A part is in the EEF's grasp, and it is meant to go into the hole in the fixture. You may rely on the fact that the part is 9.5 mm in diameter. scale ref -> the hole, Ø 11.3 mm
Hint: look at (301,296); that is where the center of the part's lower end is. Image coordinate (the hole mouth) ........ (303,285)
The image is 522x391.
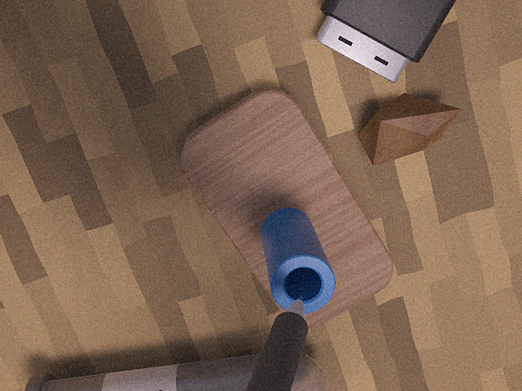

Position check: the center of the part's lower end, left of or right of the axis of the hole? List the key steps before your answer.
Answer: Leading end at (301,296), hole at (303,285)
Gap along the axis ≈ 4.0 mm
Pushed straight in, it lands at (299,290)
Its miss has a component of 5.0 px left
Scale that way ≈ 3.32 px/mm
Offset = 5.0 / 3.32 = 1.5 mm
=> left
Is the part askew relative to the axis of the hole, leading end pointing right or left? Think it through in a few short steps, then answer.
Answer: Leading end at (301,296)
30 mm back along its center line: (282,350)
If it were straight, that would be at (317,351)
The difference has a component of 33.2 px left
At about 4.01 px/mm, that's 33.2 / 4.01 = 8.3 mm
Its tail end leans asin(8.3 / 30) = 16° that way, so its leading end points right
=> right
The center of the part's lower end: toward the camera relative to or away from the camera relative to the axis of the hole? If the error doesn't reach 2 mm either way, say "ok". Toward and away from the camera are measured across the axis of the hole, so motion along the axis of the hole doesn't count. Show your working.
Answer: Leading end at (301,296), hole at (303,285)
Gap along the axis ≈ 4.0 mm
Pushed straight in, it lands at (299,290)
Its miss has a component of 4.2 px away from the camera
Scale that way ≈ 2.99 px/mm
Offset = 4.2 / 2.99 = 1.4 mm
=> ok
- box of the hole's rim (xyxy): [284, 268, 321, 302]
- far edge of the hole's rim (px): (308,301)
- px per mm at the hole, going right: 3.3
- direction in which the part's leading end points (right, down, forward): [0.27, -0.30, 0.92]
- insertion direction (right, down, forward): [-0.02, -0.30, 0.95]
